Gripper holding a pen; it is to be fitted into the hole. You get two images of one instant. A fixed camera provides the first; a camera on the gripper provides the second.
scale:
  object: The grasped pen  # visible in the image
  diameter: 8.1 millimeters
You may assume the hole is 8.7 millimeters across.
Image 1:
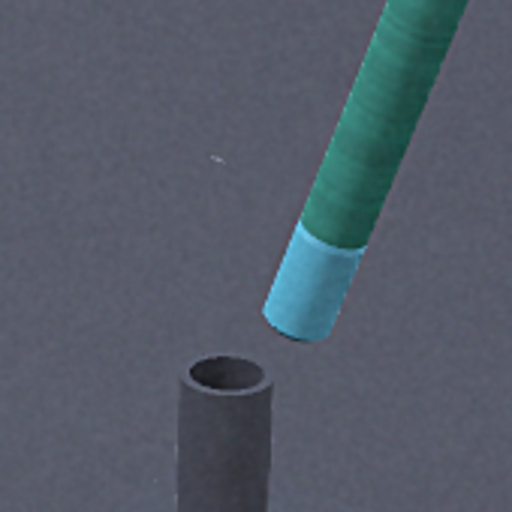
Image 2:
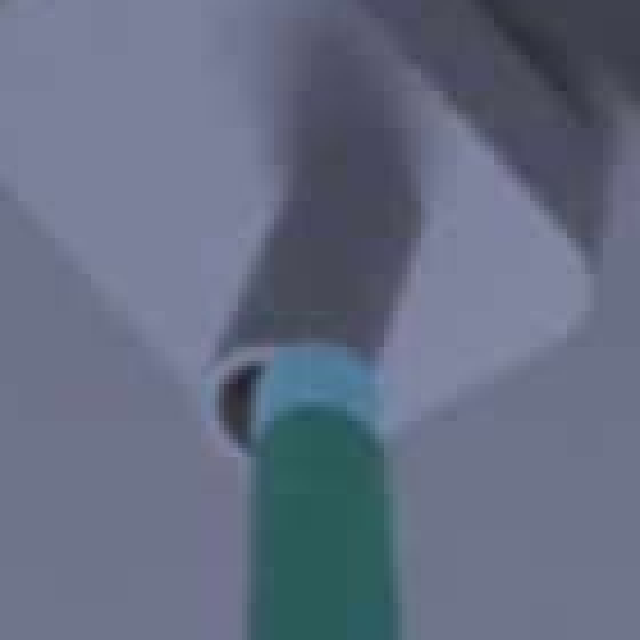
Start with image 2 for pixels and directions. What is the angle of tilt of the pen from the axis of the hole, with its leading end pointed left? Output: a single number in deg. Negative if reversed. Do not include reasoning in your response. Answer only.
6
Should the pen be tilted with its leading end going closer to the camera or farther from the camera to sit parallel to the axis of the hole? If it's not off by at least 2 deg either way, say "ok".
closer
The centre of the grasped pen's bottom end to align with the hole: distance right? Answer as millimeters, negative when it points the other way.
-2.1
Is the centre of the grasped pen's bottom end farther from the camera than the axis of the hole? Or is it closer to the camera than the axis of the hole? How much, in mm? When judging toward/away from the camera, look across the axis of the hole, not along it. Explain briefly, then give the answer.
Image 2: leading end at [317, 395], hole at [277, 413]
Image 1: leading end at [294, 326], hole at [226, 373]
Let g be the gap along the axis, d the offset away from image 2's camera, and s the offset to the right in image 2
s ≈ 2.1 mm
In image 2 it looks -2.1 mm out along the axis: 0.56 g + 0.83 d - 0.01 s = -2.1
In image 1 it looks 5.7 mm out along the axis: 0.89 g - 0.03 d - 0.46 s = 5.7
Solving: g = 7.2 mm, d = -7.4 mm
Answer: 7.4 mm closer
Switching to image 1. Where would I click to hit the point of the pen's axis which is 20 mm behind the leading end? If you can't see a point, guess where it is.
[352, 183]
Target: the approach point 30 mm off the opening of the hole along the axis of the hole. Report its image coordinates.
[235, 138]
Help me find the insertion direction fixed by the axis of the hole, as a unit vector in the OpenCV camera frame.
[-0.01, 0.92, 0.40]
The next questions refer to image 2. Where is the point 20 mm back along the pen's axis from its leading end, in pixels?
[319, 494]
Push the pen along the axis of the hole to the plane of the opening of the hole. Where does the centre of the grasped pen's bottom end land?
[335, 343]
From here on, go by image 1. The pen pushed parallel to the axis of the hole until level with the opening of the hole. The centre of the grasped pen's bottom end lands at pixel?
[291, 382]
